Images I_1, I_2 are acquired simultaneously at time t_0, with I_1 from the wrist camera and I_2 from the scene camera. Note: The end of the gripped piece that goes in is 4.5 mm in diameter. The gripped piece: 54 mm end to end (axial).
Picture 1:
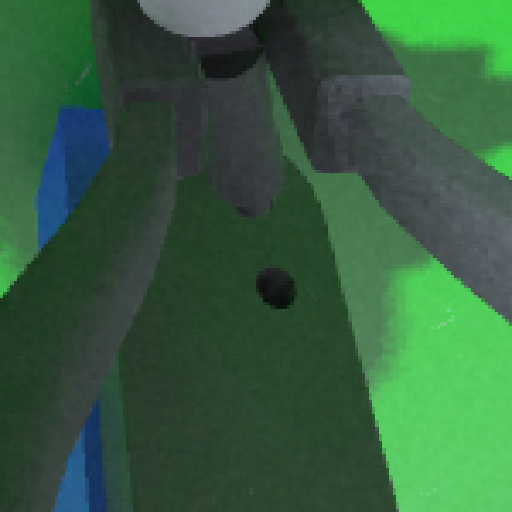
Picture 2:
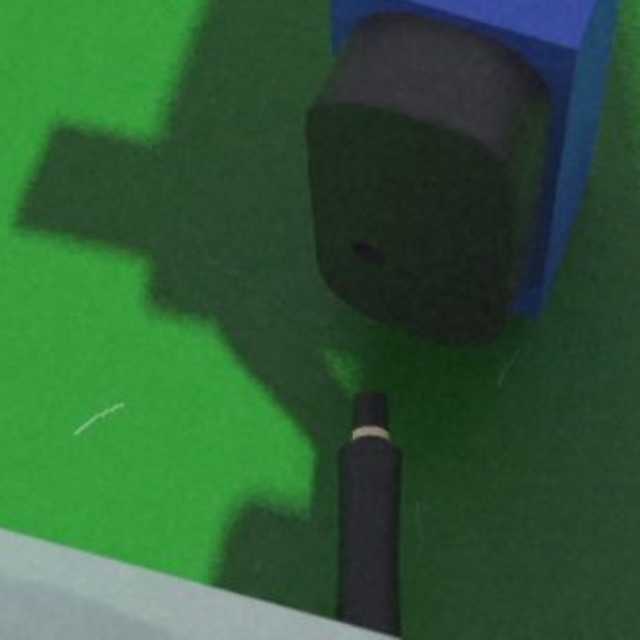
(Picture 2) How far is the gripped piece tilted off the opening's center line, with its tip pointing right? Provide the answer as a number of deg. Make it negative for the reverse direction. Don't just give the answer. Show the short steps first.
Tip at (370,398)
20 mm back along its center line: (368,558)
If it were straight, that would be at (309,548)
The difference has a component of 57.9 px right
At about 8.43 px/mm, that's 57.9 / 8.43 = 6.9 mm
Its back end leans asin(6.9 / 20) = 20° that way, so its tip points left
Answer: -20
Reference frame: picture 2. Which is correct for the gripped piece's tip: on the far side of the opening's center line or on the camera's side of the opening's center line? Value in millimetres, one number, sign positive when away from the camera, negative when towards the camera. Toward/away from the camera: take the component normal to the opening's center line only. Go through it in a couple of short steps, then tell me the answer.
Picture 2: tip at (370,398), opening at (369,253)
Picture 1: tip at (252,198), opening at (275,287)
Let g be the gap along the axis, d the offset away from picture 2's camera, and s the offset to the right in picture 2
s ≈ 7.6 mm
In picture 2 it looks 16.5 mm out along the axis: 0.9 g + 0.44 d - 0.01 s = 16.5
In picture 1 it looks -6.7 mm across the axis (right is positive): -0.53 d - 0.85 s = -6.7
Solving: g = 18.2 mm, d = 0.5 mm
Answer: 0.5
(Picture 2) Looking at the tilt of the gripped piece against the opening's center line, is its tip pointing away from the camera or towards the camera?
away
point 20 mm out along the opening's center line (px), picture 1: (329,210)
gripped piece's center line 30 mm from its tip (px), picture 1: (221,53)
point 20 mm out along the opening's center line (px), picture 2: (311,384)
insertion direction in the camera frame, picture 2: [0.36, -0.71, 0.61]
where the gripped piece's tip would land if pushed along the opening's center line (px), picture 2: (420,278)
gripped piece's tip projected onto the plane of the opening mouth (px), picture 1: (211,269)
